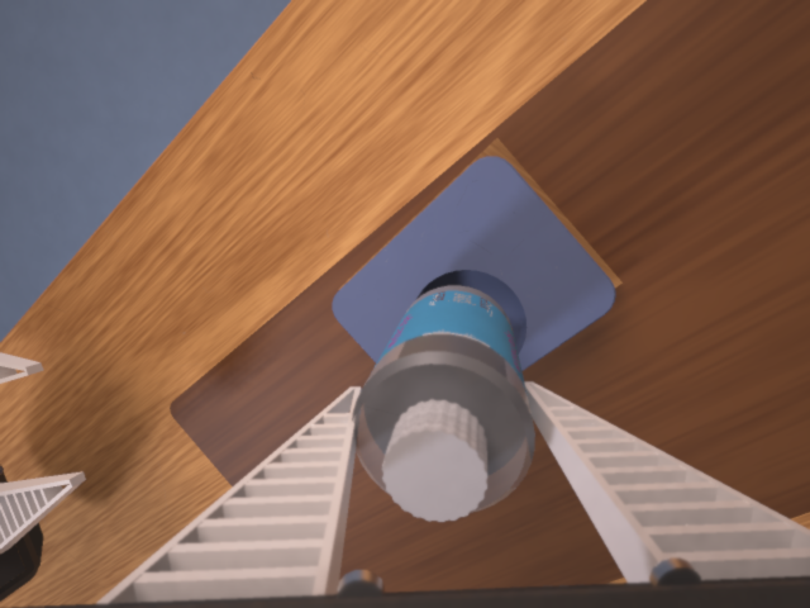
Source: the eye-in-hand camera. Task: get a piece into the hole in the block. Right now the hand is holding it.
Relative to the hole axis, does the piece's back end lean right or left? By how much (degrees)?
Right, 4°
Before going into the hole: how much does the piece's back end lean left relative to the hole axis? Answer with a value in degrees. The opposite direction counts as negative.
-4
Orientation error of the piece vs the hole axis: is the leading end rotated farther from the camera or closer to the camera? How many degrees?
Farther, 2°
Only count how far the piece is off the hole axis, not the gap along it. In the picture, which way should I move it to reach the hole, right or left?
right
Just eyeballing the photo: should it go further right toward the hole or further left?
It should go further right.
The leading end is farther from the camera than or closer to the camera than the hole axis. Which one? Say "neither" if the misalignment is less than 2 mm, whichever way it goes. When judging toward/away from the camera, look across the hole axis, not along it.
neither
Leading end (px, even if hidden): (455, 339)
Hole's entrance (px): (466, 326)
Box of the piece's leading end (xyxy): [405, 289, 507, 385]
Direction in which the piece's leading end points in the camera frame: [0.17, -0.26, 0.95]
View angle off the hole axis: 20°
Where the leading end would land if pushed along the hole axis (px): (459, 327)
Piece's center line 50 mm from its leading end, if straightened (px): (430, 408)
